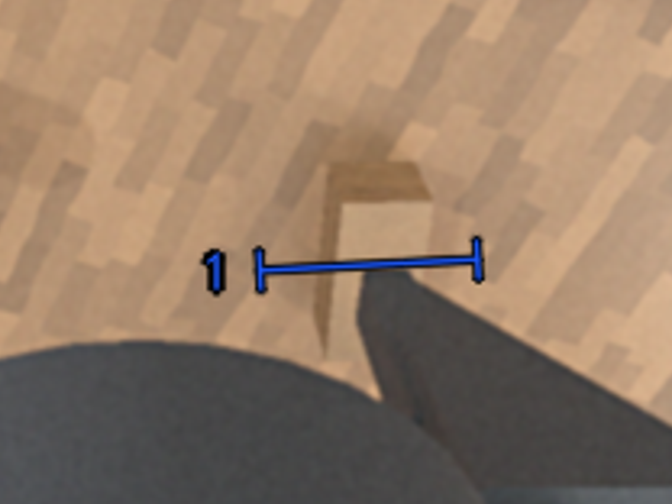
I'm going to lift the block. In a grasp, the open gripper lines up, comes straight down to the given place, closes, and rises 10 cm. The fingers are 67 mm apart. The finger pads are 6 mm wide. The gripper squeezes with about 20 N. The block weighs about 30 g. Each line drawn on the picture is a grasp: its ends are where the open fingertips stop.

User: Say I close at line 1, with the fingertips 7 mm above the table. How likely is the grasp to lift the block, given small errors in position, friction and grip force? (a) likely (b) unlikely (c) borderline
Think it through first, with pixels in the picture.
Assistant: Open fingertips: (260, 270) and (477, 259)
Way in: clear.
The fingers overlap it by 15 mm from their tips.
Width at the pads: 25 mm
Once gripped, the pads press on it head-on.
Weight: about 30 g
Center of mass: (370, 262), 4 mm horizontally from the middle of where it's gripped
The pads can hold that.
Answer: a
